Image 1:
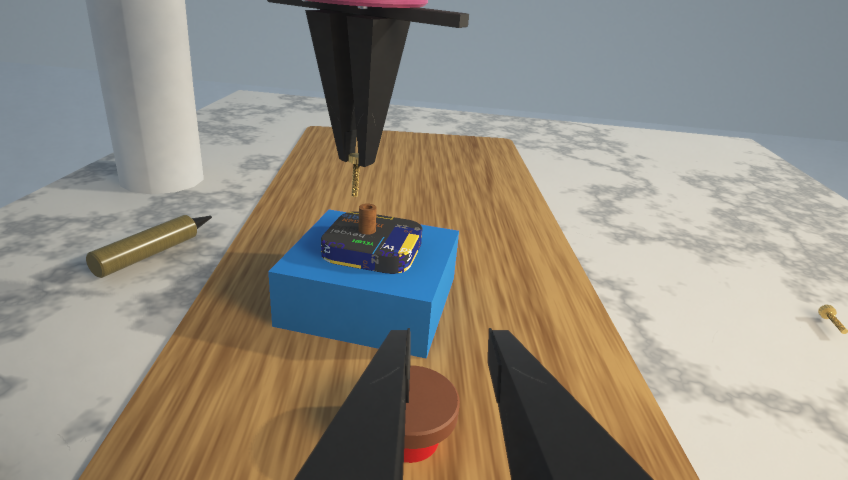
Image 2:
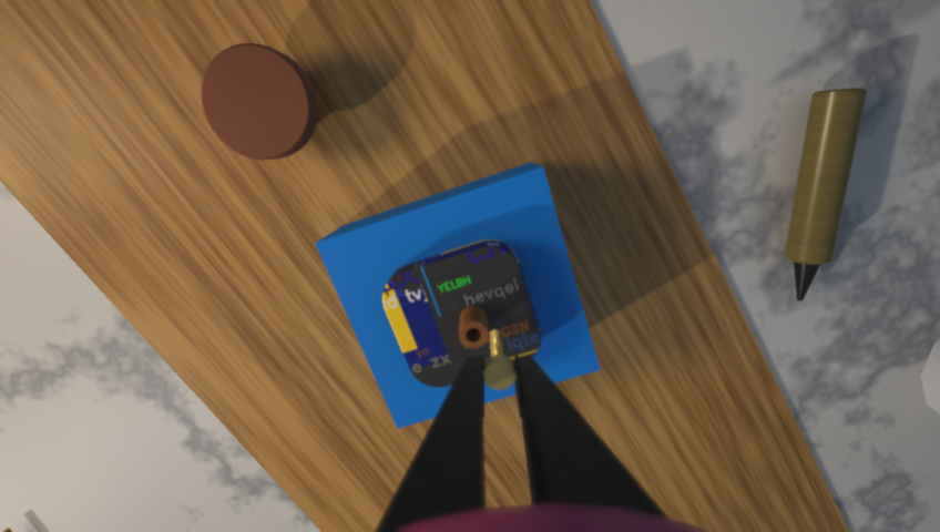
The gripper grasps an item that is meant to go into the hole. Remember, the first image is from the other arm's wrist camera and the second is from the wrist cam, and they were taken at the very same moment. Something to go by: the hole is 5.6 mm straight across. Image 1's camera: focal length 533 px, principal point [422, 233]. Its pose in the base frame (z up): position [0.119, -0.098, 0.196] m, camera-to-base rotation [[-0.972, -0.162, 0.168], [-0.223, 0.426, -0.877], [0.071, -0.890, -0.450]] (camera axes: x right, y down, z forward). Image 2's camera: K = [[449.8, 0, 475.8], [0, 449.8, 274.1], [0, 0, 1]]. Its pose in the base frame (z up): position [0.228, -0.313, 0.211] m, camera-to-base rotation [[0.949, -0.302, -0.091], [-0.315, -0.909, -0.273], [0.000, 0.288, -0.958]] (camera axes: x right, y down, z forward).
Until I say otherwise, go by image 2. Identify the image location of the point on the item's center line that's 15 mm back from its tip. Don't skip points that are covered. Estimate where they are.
[497, 358]

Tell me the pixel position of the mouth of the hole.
[473, 335]

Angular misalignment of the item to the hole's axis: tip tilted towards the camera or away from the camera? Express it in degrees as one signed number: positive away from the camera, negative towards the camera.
-3.8

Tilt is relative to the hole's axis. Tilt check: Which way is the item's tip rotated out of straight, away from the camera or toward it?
The tip is rotated 3.8° toward the camera.

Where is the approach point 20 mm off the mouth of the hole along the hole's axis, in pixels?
[473, 362]

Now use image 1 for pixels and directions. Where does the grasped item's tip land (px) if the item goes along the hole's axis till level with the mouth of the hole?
[354, 205]

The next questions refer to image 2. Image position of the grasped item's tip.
[495, 334]

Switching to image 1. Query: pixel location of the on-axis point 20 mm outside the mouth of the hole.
[368, 175]

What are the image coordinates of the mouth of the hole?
[367, 207]

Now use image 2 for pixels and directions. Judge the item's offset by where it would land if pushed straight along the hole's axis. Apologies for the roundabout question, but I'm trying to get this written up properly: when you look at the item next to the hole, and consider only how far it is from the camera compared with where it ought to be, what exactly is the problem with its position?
It's too close to the camera

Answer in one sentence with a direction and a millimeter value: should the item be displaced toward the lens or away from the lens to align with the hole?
It should be displaced 2.7 mm away from the lens.

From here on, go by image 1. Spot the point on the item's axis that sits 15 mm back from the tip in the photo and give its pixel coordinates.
[356, 171]

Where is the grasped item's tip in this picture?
[354, 195]

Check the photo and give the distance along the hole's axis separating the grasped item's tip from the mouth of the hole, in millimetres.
6.1

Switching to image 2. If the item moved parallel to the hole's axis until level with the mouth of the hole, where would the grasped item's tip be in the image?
[494, 327]

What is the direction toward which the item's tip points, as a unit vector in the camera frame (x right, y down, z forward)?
[-0.01, -0.35, 0.94]
